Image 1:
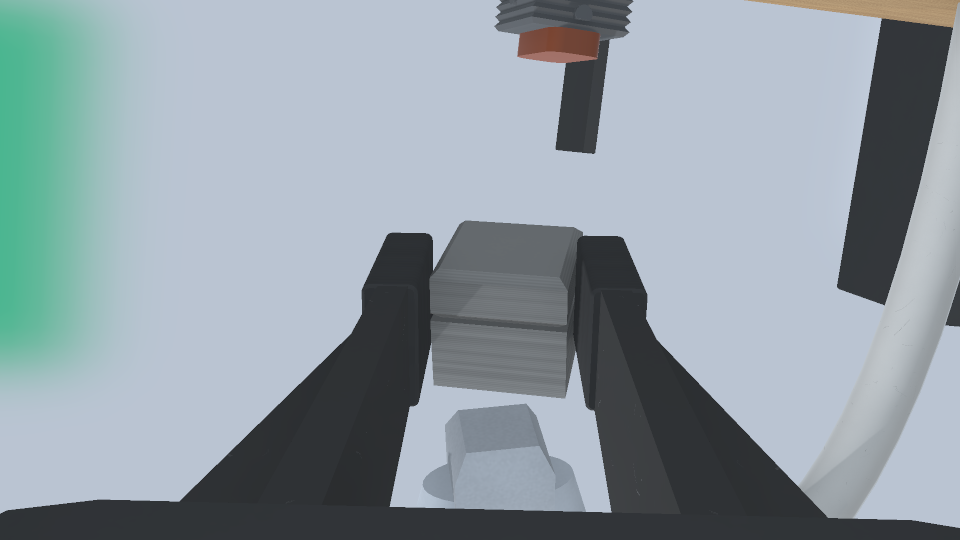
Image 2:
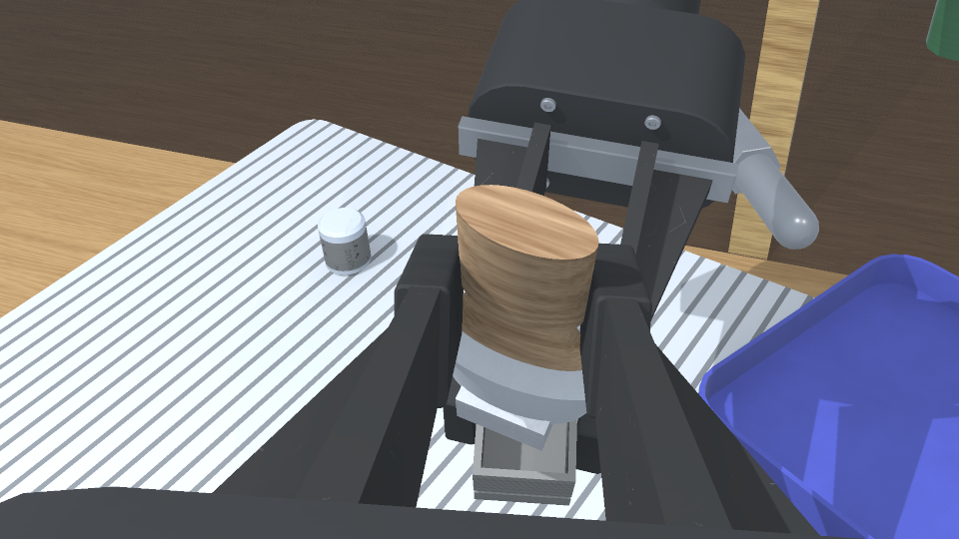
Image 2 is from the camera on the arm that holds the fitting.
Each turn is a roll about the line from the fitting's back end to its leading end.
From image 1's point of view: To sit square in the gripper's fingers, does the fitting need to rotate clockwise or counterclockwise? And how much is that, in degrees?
19° clockwise
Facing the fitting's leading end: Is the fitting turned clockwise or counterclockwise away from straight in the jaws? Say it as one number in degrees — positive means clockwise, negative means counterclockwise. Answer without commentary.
-19
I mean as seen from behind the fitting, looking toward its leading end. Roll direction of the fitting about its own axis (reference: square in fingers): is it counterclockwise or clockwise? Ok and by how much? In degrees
19° clockwise
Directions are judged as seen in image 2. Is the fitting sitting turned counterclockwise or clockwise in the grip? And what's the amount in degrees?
19° clockwise
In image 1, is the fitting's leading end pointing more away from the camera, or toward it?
toward
